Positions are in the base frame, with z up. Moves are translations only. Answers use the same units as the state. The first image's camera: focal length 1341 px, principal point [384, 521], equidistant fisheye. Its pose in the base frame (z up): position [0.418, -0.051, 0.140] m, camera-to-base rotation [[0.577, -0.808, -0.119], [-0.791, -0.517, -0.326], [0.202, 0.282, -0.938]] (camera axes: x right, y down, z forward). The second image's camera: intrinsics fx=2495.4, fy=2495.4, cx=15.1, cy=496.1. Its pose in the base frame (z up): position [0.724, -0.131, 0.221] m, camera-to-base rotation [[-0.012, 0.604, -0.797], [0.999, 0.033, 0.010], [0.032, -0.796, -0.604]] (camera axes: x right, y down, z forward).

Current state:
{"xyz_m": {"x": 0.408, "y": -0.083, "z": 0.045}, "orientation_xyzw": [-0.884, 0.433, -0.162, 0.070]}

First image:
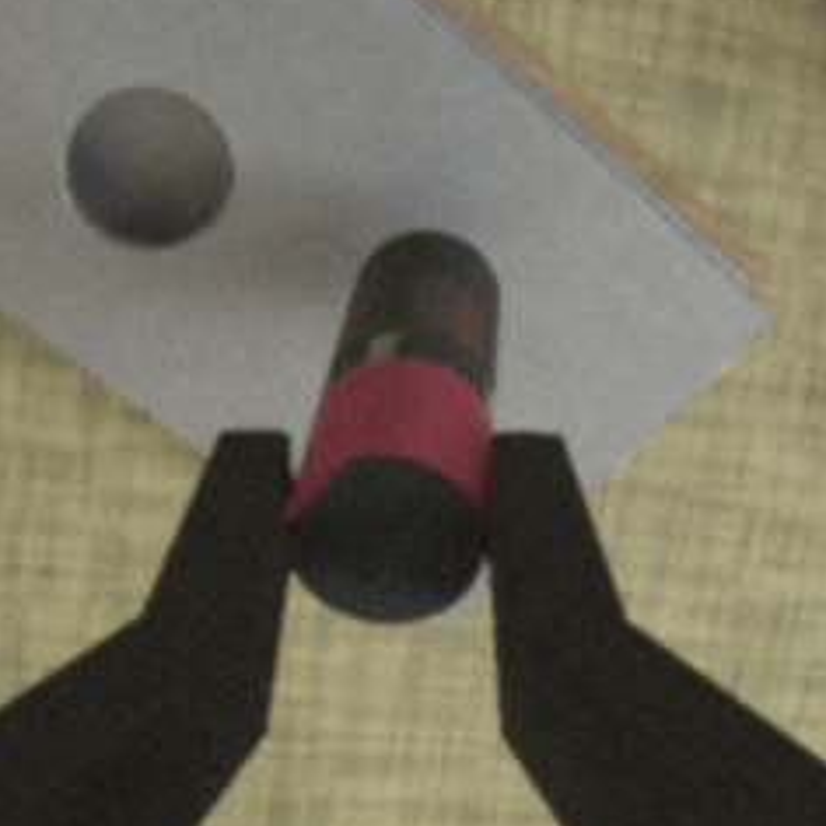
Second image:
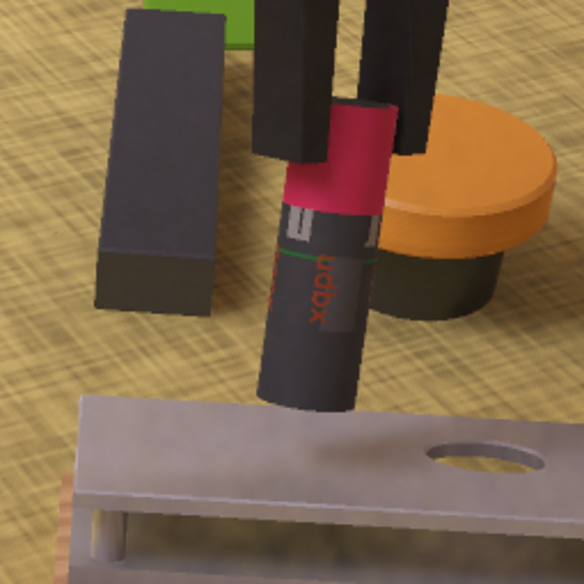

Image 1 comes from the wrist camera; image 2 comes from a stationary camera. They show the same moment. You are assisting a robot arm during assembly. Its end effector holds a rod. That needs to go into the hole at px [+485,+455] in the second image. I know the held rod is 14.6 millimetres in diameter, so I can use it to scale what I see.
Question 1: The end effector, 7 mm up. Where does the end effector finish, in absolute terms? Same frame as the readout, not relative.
{"x": 0.408, "y": -0.083, "z": 0.052}
